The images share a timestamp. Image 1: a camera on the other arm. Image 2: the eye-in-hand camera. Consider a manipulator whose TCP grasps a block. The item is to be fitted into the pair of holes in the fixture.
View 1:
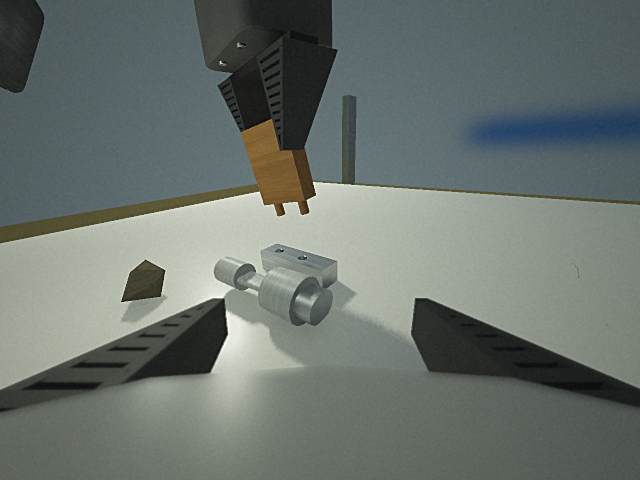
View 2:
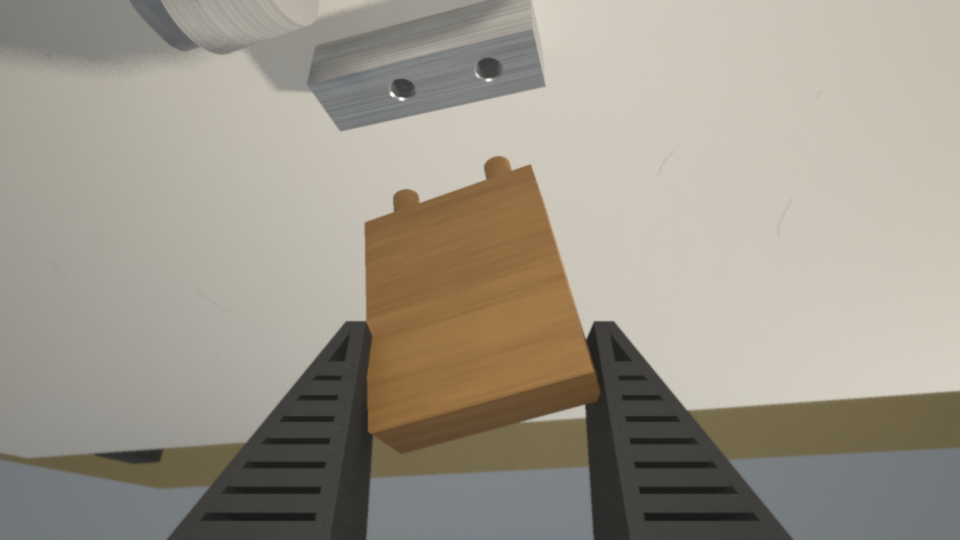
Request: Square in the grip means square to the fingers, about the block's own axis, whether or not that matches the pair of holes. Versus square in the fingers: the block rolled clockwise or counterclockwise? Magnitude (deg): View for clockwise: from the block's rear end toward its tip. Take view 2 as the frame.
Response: 19 degrees counterclockwise
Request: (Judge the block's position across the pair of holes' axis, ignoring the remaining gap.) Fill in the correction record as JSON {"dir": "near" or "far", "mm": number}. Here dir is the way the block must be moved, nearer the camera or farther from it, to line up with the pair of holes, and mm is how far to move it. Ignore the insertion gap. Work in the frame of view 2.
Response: {"dir": "near", "mm": 5.9}
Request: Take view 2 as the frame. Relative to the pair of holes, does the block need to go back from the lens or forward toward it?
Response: Forward toward the lens, 5.9 mm.
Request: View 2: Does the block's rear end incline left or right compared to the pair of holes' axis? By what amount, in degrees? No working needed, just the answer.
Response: 7 degrees right
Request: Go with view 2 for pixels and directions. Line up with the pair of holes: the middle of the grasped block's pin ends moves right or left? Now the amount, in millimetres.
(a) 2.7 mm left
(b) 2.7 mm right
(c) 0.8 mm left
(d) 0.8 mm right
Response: a
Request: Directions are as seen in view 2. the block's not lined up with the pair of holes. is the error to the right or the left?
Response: to the right
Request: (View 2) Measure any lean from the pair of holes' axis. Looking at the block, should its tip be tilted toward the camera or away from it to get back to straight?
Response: toward
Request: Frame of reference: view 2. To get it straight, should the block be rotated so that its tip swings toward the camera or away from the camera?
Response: Toward the camera
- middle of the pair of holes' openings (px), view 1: (290, 254)
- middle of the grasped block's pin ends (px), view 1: (292, 214)
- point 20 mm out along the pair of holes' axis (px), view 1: (288, 231)
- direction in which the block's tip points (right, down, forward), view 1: [0.23, 0.91, 0.35]
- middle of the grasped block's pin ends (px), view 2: (450, 181)
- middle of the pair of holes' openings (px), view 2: (444, 79)
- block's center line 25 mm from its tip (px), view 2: (461, 251)
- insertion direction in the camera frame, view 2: [0.00, -0.87, 0.50]
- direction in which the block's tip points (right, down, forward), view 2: [-0.14, -0.78, 0.61]
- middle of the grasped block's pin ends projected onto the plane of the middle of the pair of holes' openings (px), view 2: (453, 96)
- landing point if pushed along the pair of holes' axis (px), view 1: (295, 251)
